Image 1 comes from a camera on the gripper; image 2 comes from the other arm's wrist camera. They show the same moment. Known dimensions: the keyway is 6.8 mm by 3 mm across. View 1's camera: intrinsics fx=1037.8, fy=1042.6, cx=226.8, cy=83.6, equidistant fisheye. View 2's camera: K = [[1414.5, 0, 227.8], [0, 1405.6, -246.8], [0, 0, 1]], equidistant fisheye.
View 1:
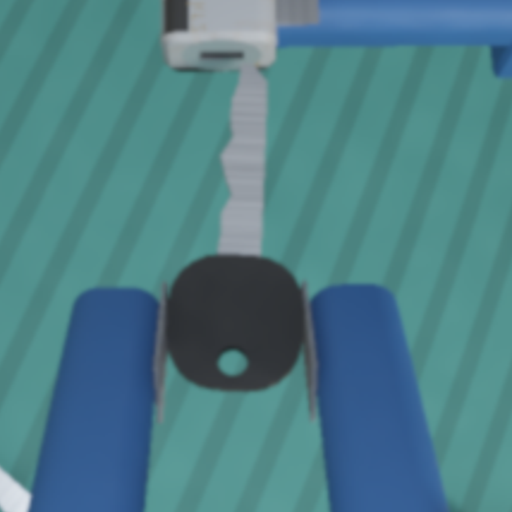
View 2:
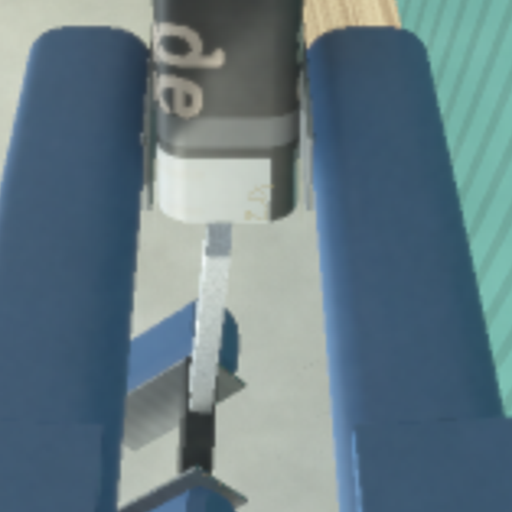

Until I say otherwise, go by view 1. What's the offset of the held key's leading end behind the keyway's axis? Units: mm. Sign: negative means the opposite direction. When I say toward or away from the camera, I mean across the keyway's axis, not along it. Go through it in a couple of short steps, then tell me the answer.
View 1: tip at (247, 67), keyway at (221, 55)
View 2: tip at (220, 216), keyway at (222, 178)
Let g be the gap along the axis, d the offset away from view 1's camera, and s the offset to the right in view 1
s ≈ 3.8 mm
In view 1 it looks 1.9 mm out along the axis: 0.92 g + 0.38 d = 1.9
In view 2 it looks -0.3 mm across the axis (right is positive): 1.0 d - 0.01 s = -0.3
Solving: g = 2.2 mm, d = -0.3 mm
=> -0.3
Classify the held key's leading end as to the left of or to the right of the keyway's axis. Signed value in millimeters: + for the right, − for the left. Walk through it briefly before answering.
Tip at (247, 67), keyway at (221, 55)
Gap along the axis ≈ 2.2 mm
Pushed straight in, it lands at (246, 54)
Its miss has a component of 24.9 px to the right
Scale that way ≈ 6.51 px/mm
Offset = 24.9 / 6.51 = 3.8 mm
=> 3.8
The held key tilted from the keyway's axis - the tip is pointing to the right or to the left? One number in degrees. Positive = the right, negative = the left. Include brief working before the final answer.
Tip at (247, 67)
30 mm back along its center line: (238, 258)
If it were straight, that would be at (250, 262)
The difference has a component of 12.4 px to the left
At about 7.01 px/mm, that's 12.4 / 7.01 = 1.8 mm
Its rear end leans asin(1.8 / 30) = 3° that way, so its tip points to the right
=> 3
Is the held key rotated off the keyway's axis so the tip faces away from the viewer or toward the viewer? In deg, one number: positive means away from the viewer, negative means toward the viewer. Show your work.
If it were straight, the held key would be seen about 68° from end-on
It's seen about 64° from end-on
Its rear end leans 68 - 64 = 4° toward the viewer, so its tip points away from the viewer
=> 4
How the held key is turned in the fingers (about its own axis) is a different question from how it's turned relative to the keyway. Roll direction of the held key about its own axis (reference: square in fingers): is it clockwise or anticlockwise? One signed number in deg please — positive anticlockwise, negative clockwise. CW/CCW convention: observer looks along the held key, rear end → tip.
0
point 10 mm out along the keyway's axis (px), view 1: (222, 117)
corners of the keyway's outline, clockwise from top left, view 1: (199, 51), (244, 51), (243, 58), (200, 59)
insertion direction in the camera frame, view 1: [-0.01, -0.93, 0.36]
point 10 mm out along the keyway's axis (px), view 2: (223, 247)
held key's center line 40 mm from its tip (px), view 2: (195, 441)
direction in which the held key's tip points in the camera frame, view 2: [0.08, -0.90, -0.42]
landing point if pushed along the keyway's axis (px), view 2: (220, 201)
